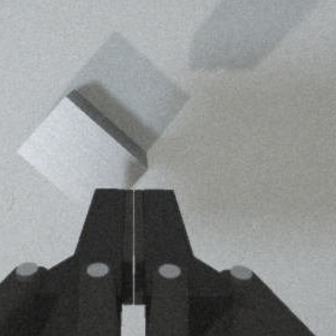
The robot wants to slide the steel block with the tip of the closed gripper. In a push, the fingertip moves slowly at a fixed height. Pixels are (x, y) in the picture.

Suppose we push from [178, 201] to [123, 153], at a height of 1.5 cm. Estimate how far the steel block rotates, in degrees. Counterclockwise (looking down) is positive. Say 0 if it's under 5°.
18
